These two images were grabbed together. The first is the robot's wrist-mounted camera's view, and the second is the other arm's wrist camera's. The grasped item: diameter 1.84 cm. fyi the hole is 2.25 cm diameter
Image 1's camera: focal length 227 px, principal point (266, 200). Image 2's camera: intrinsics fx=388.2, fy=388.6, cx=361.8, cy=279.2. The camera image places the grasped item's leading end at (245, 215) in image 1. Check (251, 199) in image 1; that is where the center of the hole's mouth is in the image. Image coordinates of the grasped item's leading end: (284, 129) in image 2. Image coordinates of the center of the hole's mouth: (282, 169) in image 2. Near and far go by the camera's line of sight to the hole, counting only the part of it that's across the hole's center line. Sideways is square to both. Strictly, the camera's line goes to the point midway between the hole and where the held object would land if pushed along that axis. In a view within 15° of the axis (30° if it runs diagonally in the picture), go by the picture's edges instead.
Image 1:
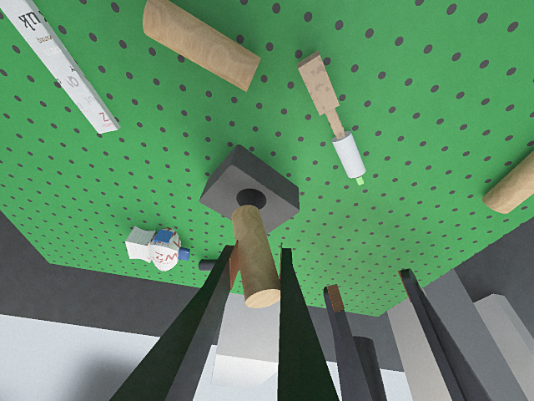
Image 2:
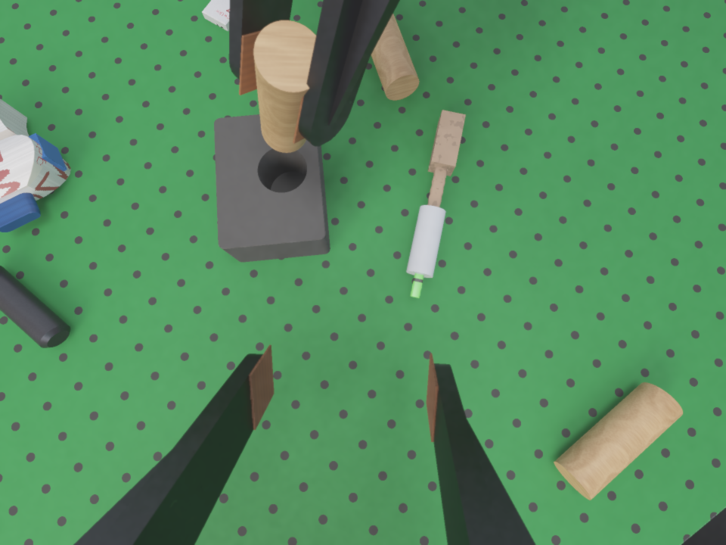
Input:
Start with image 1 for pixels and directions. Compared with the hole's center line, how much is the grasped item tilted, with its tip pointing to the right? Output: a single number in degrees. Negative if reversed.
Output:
-17
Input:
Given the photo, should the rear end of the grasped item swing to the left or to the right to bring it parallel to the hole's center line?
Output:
Left
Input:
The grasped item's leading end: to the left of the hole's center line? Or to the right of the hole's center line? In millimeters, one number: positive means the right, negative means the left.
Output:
-1.7
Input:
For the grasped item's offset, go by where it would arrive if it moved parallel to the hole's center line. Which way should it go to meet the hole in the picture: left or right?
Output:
Right
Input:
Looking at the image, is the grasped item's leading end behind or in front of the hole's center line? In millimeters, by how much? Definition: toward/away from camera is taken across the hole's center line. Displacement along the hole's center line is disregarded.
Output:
In front, 7.8 mm
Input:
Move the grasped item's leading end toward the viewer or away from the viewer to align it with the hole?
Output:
Away
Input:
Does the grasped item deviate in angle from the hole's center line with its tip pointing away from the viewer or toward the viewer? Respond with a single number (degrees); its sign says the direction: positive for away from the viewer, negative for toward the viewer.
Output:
4
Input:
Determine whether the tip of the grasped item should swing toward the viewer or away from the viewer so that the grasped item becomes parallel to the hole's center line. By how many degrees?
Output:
Toward, 4°
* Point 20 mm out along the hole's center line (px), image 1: (247, 220)
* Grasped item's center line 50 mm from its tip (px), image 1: (262, 289)
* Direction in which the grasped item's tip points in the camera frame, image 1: [-0.23, -0.67, 0.71]
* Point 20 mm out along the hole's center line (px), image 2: (272, 146)
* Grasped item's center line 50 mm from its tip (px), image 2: (289, 65)
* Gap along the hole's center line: 22.8 mm
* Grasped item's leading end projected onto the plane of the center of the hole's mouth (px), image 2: (294, 157)
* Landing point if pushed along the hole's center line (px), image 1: (250, 191)
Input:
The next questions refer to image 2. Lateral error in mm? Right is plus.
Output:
7.2 mm
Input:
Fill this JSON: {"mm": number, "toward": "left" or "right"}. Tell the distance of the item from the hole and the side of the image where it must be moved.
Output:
{"mm": 7.2, "toward": "left"}
